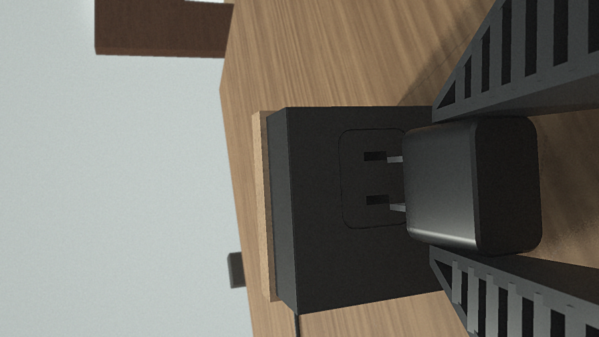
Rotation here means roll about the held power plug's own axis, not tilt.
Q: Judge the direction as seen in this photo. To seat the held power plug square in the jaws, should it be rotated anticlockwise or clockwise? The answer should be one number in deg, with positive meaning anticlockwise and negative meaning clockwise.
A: -5
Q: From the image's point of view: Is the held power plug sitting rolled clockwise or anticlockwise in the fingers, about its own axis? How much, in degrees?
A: 5° anticlockwise
